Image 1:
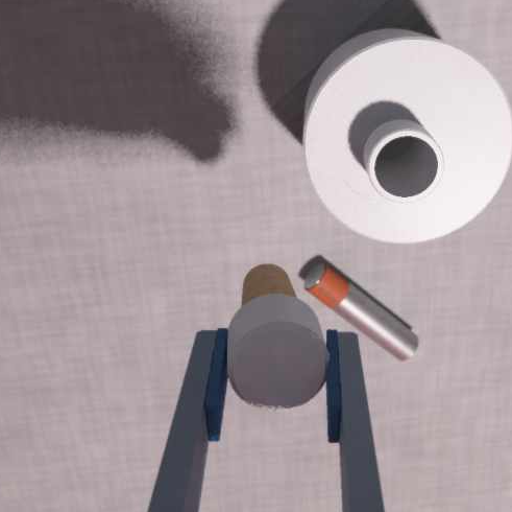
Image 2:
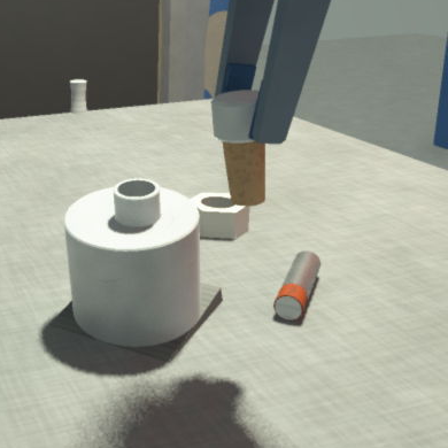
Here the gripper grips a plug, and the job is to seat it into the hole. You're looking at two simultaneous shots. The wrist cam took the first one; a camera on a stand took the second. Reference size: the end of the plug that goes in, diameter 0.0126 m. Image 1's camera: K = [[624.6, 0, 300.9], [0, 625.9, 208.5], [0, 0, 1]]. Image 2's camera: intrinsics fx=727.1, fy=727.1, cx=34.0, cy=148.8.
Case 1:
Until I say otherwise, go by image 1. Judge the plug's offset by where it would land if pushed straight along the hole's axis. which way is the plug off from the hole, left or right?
left
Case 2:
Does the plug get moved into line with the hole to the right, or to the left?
right
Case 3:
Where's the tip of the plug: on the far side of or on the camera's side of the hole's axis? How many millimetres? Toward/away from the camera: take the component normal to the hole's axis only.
far side, 23 mm
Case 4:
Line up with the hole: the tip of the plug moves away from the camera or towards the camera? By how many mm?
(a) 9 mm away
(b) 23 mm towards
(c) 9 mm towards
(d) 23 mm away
b
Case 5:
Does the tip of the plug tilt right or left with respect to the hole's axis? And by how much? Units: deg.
left, 8 degrees
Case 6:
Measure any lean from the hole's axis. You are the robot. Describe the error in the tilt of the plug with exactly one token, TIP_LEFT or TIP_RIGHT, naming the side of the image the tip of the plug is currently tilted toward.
TIP_LEFT
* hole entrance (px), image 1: [406, 167]
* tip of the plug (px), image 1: [266, 285]
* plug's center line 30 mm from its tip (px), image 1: [277, 357]
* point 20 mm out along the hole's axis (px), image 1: [421, 194]
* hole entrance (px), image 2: [136, 188]
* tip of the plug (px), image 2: [247, 200]
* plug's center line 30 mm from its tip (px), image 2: [241, 109]
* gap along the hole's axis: 3 mm
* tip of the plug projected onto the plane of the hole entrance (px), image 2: [247, 209]
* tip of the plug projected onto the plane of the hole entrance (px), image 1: [267, 279]
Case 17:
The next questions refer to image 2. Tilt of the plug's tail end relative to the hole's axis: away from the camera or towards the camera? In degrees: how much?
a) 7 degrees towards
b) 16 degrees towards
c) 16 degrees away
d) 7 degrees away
d
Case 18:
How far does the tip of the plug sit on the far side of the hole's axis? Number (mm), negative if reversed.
-16
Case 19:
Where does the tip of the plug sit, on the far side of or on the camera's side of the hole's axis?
camera's side
